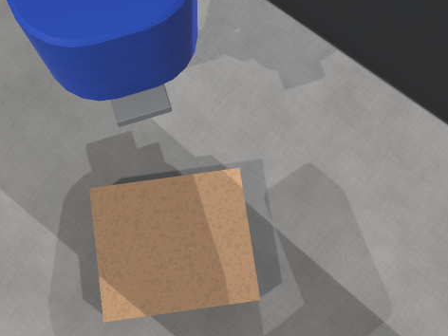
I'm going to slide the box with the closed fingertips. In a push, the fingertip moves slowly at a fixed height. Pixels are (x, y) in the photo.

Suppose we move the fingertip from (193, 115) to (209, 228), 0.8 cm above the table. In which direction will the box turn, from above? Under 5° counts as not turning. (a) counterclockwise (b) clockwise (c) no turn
b
